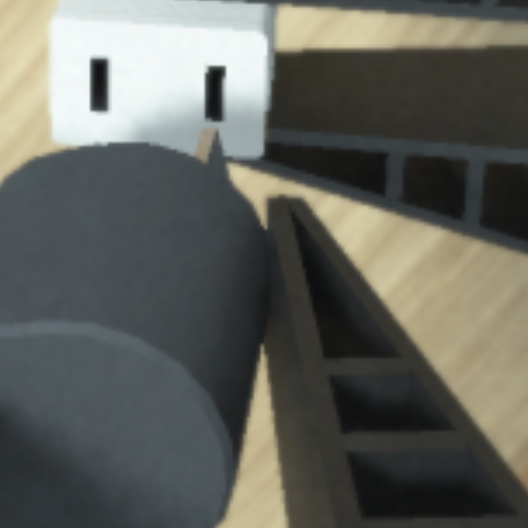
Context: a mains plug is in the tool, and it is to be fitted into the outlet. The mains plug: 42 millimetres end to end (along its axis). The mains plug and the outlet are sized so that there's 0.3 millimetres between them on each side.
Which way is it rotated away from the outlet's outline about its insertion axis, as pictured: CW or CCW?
CCW

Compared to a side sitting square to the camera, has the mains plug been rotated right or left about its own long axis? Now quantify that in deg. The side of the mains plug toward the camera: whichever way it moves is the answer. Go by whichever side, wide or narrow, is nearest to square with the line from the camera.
Left, 30°

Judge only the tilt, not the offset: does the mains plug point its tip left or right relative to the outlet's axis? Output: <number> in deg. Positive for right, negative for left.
3

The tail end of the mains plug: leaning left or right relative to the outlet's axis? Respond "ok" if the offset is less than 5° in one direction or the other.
ok

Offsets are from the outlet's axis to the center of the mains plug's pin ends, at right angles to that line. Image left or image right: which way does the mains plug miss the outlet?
Image right

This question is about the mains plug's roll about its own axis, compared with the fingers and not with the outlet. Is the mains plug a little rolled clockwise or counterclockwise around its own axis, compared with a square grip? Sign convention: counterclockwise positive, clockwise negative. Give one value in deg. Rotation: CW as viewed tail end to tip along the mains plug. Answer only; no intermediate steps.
15

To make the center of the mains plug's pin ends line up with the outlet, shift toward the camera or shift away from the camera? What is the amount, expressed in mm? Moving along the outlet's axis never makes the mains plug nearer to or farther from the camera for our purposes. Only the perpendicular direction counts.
Toward, 1.2 mm

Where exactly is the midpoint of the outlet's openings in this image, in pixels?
(157, 89)

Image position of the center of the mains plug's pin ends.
(158, 158)

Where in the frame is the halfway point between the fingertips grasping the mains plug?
(95, 270)

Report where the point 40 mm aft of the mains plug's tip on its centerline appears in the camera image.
(65, 439)

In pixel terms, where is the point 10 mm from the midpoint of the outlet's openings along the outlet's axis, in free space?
(145, 139)

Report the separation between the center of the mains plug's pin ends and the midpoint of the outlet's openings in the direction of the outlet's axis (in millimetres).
11.0 mm

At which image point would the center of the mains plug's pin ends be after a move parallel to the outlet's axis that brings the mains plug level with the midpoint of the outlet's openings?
(171, 102)
